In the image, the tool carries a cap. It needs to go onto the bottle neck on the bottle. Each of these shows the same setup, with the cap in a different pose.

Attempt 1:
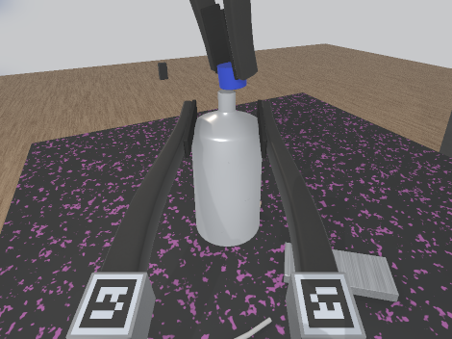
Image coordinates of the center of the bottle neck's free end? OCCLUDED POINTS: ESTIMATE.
(226, 91)

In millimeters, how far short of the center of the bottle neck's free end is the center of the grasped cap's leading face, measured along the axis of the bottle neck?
2.3 mm

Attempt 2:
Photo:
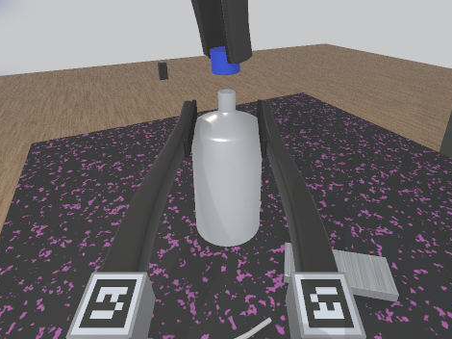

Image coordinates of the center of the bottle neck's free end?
(226, 91)

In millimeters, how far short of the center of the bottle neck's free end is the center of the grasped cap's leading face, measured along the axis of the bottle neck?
12.3 mm
